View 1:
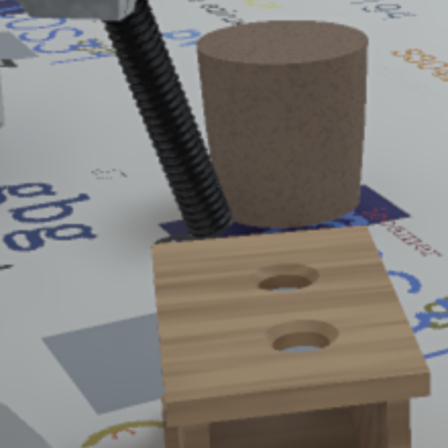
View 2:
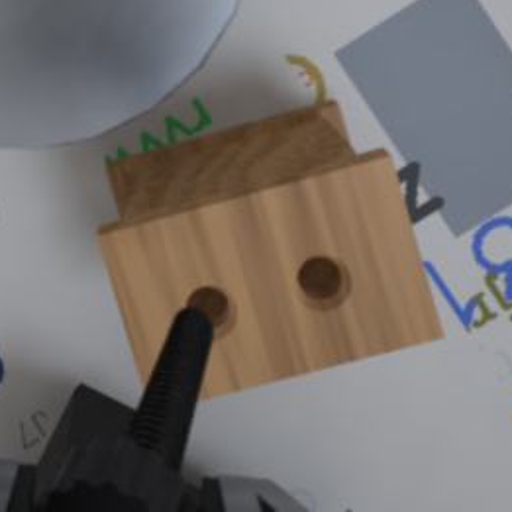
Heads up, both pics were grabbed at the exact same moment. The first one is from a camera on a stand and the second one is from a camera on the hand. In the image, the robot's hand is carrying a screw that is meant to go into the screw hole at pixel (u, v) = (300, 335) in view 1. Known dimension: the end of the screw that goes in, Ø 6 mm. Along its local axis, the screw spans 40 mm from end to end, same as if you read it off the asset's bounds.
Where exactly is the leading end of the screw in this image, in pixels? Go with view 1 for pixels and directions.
(211, 226)
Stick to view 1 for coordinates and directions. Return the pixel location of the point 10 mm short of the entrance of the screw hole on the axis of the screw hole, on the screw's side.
(298, 264)
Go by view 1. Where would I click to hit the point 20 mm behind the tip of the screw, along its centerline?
(158, 92)
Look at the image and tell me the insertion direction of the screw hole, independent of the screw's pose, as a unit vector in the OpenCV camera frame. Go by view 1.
[-0.01, 0.96, 0.28]
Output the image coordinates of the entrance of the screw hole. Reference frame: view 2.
(208, 313)
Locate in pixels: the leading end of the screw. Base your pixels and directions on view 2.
(193, 328)
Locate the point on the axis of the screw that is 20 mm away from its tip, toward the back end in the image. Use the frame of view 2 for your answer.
(163, 419)
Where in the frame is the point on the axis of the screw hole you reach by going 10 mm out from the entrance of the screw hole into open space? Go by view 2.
(216, 360)
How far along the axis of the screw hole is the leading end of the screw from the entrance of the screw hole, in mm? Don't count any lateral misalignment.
16.7 mm
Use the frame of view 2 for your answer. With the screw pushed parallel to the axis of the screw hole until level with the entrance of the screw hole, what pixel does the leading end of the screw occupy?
(184, 255)
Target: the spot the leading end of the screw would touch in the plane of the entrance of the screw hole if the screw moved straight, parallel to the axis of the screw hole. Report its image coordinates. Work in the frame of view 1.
(218, 348)
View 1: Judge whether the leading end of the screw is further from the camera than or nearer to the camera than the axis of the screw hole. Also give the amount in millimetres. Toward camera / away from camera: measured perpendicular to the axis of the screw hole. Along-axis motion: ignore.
1.9 mm nearer
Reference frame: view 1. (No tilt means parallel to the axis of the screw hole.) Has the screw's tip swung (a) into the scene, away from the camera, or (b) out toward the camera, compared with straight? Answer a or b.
a
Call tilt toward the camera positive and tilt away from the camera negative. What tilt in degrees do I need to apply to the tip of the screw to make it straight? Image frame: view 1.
+12°
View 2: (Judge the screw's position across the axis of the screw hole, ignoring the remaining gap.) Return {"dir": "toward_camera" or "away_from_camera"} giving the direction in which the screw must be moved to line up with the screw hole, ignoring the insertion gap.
{"dir": "away_from_camera"}
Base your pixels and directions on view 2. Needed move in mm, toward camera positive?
-10.3 mm
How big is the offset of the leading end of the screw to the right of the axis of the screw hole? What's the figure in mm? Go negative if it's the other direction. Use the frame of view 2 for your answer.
-2.6
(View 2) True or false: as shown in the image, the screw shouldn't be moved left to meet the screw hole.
True
